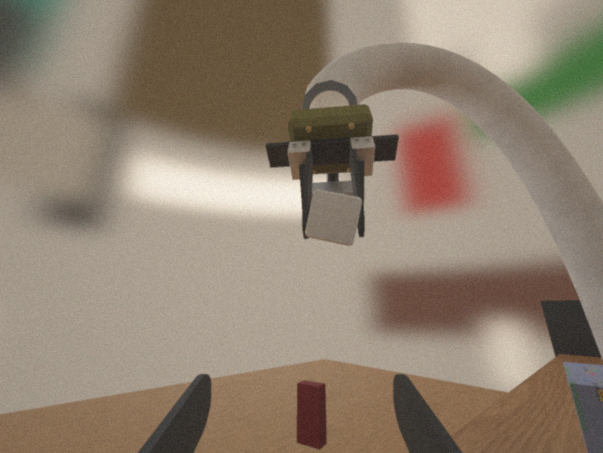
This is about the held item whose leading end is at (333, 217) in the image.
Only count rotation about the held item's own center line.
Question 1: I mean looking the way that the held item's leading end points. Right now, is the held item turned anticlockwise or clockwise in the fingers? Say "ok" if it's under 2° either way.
Anticlockwise
